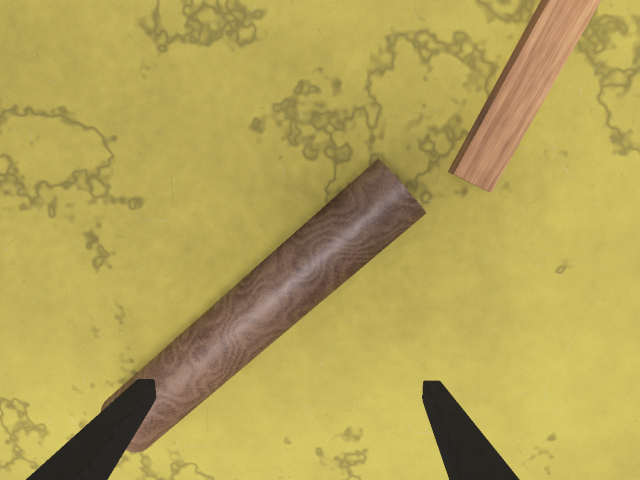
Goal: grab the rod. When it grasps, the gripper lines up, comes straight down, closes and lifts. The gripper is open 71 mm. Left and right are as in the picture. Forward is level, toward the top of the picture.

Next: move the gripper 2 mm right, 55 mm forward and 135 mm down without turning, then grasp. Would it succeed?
No
